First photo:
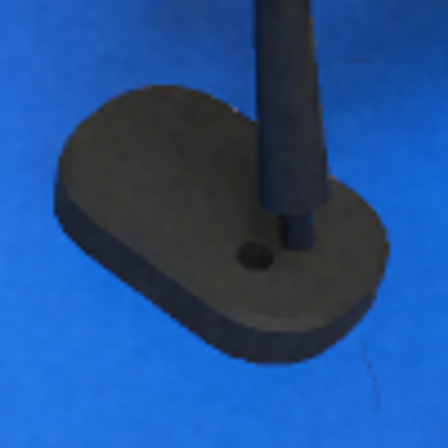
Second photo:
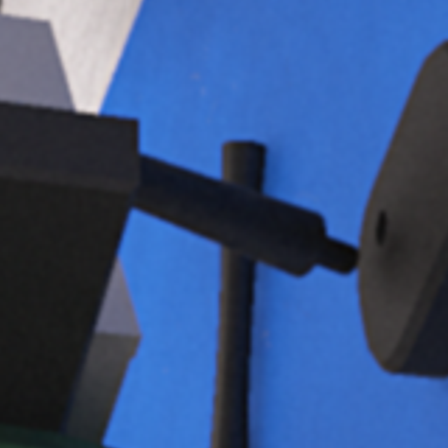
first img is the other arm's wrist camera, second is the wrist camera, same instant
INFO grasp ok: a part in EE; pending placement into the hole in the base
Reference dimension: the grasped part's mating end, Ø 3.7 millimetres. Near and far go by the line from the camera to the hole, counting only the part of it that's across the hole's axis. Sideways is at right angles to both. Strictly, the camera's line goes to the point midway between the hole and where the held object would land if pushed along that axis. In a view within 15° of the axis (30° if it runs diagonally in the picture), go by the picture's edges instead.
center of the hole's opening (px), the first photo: (255, 256)
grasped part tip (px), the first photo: (297, 242)
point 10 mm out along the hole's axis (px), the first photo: (272, 198)
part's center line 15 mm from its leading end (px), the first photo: (289, 126)
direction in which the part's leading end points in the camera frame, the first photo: [0.21, 0.76, 0.61]
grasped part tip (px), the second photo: (349, 260)
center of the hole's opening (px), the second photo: (381, 228)
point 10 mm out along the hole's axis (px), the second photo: (295, 217)
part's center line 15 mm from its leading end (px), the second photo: (241, 219)
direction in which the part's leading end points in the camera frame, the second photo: [0.83, 0.38, 0.40]
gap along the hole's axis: 3.1 mm
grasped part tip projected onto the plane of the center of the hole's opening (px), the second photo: (376, 264)
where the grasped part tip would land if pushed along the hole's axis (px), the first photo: (292, 260)
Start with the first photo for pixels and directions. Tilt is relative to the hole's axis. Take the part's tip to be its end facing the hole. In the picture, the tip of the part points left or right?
right
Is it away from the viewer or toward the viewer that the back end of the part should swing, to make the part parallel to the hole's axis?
toward
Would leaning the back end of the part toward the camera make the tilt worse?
No
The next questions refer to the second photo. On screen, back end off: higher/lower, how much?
Higher, 11.7°
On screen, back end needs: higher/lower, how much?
Lower, 11.7°
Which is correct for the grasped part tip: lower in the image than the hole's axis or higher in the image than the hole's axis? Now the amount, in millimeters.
lower, 4.1 mm
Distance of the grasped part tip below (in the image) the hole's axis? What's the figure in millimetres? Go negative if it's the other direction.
4.1
